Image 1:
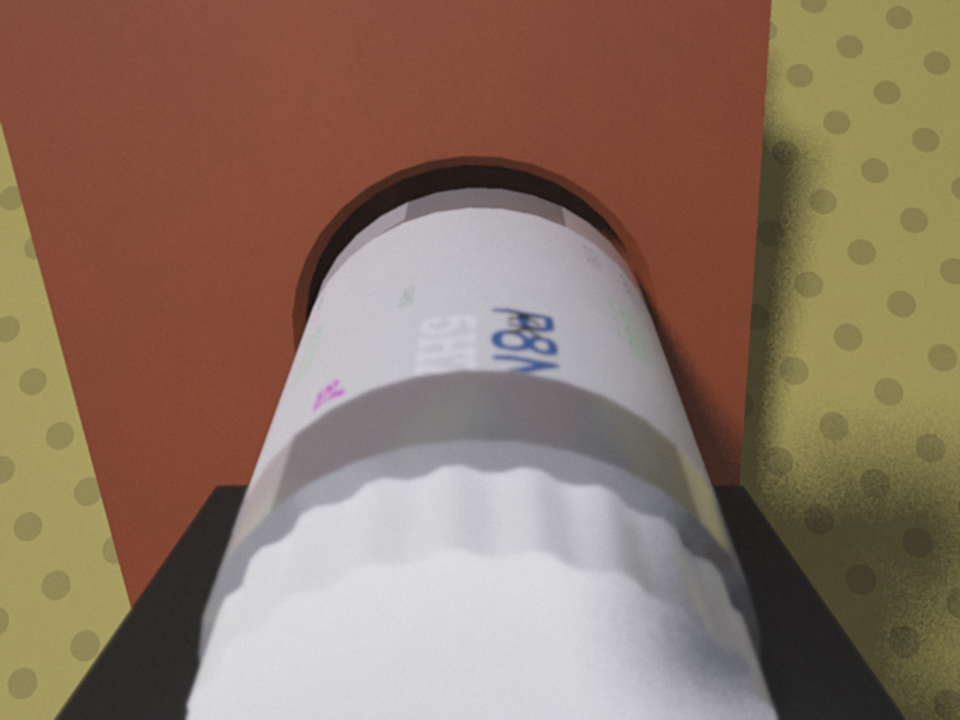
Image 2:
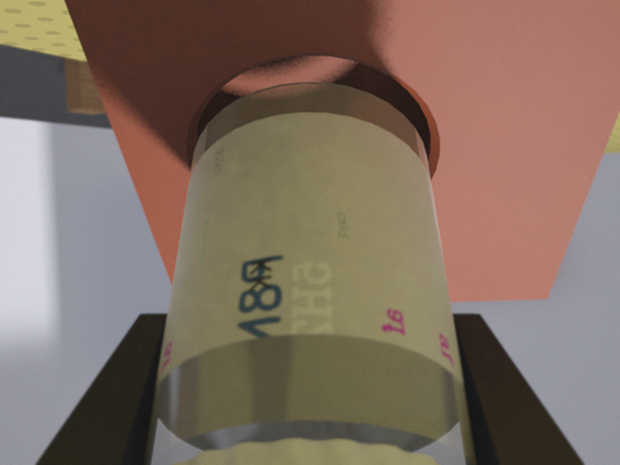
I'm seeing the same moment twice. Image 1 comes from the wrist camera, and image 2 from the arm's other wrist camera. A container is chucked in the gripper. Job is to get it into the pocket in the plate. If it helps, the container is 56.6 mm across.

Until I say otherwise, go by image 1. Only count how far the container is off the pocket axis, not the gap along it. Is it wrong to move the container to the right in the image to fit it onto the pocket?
Yes

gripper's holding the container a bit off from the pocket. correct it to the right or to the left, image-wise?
to the left
